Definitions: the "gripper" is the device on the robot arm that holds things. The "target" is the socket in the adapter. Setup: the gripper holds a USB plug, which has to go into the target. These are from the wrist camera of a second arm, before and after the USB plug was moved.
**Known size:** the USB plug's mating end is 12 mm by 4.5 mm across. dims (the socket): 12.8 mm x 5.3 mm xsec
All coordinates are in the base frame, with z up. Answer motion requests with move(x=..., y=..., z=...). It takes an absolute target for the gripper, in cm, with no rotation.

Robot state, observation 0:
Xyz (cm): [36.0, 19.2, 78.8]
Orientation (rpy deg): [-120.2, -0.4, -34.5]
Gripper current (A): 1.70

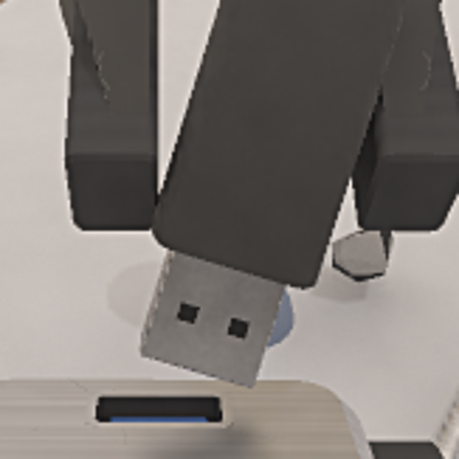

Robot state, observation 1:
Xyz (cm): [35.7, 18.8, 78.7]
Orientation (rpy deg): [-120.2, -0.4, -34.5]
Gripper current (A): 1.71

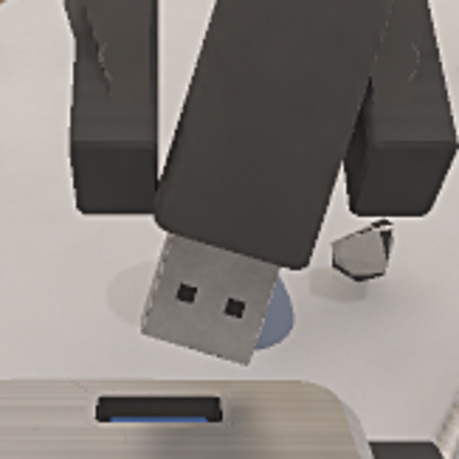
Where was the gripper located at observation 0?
[36.0, 19.2, 78.8]

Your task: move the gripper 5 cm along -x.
move(x=30.7, y=18.8, z=78.7)
